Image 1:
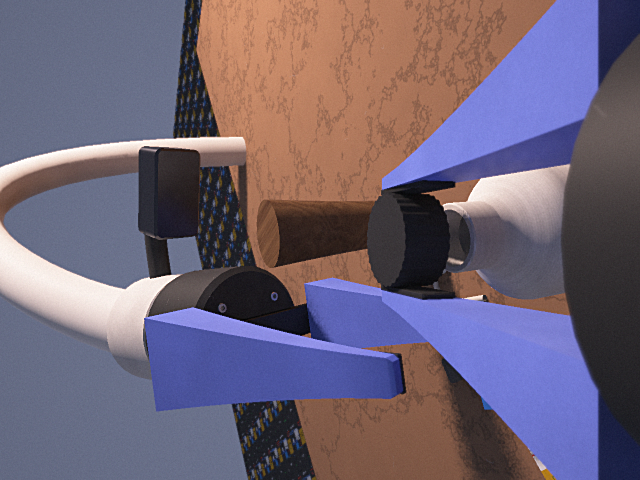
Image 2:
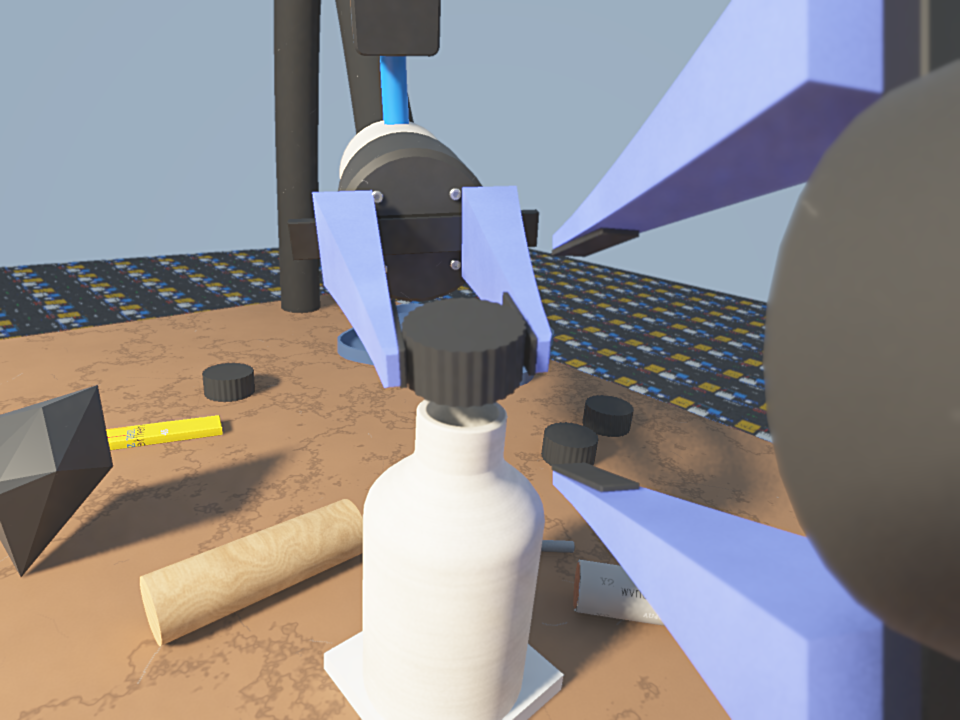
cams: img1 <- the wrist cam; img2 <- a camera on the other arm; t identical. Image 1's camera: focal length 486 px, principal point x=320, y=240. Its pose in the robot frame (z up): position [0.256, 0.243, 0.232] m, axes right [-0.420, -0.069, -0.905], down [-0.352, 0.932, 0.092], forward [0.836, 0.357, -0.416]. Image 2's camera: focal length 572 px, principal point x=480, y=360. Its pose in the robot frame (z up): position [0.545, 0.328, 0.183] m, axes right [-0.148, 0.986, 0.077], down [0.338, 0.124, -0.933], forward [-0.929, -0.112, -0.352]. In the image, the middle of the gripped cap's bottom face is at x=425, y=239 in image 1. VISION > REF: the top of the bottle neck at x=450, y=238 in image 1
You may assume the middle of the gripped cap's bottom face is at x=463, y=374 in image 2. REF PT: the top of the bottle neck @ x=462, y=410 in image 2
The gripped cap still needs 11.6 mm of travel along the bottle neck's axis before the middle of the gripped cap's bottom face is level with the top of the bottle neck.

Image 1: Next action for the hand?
Swing the gripped cap's back end 6° toward the bottom of the picture and 8° nearer to the camera, pivoting on its leading end. Then guide it straight on.
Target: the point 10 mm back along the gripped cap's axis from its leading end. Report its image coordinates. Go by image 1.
x=401, y=239
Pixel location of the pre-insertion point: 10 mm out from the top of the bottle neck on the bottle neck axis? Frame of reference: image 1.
x=429, y=240
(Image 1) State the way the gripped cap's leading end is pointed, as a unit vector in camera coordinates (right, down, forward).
[0.96, 0.00, 0.28]
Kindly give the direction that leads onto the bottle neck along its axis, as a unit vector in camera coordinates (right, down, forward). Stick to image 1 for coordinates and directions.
[0.90, -0.09, 0.42]
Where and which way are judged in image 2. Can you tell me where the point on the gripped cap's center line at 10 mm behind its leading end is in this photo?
x=463, y=344
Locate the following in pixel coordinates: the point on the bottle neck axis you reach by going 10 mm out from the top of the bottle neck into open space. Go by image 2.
x=464, y=379
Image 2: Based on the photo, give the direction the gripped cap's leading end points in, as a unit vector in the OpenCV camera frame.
[-0.02, 0.87, 0.50]
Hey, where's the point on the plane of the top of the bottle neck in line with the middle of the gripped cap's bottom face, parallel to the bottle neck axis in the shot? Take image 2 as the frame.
x=461, y=410
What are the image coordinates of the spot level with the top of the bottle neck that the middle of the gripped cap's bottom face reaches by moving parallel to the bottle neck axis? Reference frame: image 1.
x=450, y=237
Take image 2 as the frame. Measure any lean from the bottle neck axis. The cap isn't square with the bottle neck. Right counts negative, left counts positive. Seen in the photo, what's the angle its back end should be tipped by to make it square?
-3°
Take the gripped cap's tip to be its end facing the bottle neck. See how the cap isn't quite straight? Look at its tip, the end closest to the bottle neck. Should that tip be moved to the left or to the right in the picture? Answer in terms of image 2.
Left
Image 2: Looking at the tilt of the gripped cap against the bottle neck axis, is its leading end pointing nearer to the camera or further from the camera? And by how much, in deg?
further, 9°
